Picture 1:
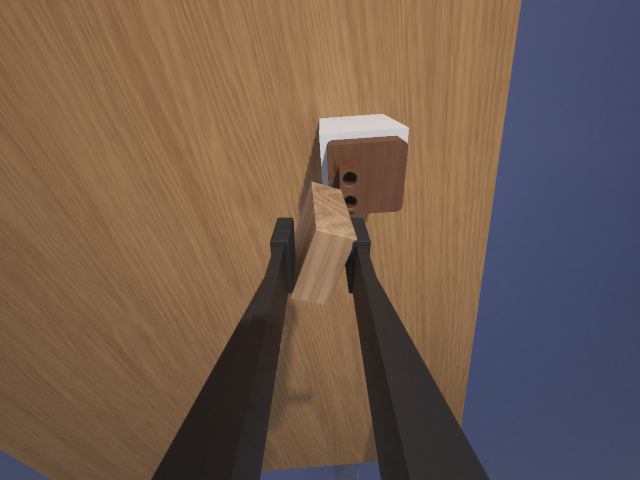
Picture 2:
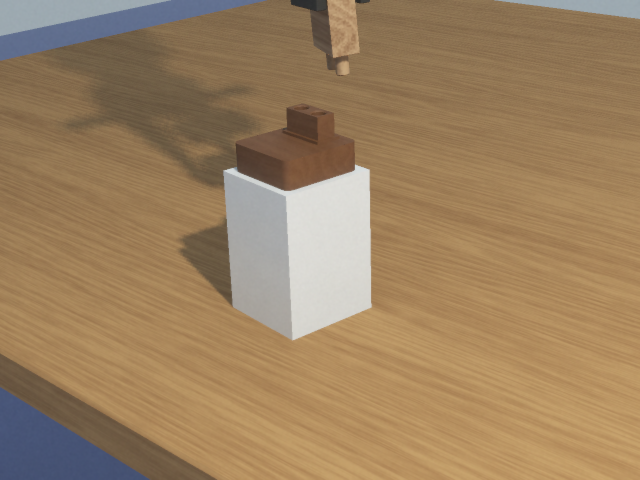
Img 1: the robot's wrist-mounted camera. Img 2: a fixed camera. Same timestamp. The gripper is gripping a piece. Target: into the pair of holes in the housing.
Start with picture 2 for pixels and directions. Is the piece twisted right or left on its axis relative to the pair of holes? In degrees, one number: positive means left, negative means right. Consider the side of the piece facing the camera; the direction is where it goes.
22
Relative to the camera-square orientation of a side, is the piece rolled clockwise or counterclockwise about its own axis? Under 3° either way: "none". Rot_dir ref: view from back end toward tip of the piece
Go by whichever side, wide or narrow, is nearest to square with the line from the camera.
counterclockwise
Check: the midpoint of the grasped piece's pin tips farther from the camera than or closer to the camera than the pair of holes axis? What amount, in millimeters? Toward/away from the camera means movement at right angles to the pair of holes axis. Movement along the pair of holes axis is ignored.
15 mm farther
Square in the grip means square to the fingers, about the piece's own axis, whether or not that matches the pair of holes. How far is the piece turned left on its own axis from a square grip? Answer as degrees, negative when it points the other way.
18
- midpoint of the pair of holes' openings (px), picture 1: (350, 191)
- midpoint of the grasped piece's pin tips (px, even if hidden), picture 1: (314, 205)
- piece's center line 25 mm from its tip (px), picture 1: (316, 225)
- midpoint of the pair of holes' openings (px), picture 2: (309, 110)
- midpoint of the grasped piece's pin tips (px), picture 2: (338, 71)
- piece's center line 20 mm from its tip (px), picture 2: (335, 38)
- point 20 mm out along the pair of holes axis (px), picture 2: (308, 77)
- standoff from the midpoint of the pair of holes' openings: 19 mm
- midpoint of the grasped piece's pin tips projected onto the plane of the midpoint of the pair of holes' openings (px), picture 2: (339, 102)
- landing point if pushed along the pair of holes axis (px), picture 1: (315, 193)
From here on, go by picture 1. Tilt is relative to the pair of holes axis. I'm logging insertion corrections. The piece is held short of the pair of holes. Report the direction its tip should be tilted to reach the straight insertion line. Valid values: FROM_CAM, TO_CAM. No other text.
FROM_CAM
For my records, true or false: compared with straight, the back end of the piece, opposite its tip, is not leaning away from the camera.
False
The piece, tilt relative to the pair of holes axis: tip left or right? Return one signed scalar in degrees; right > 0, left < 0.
-3
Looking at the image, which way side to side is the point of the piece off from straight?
Left
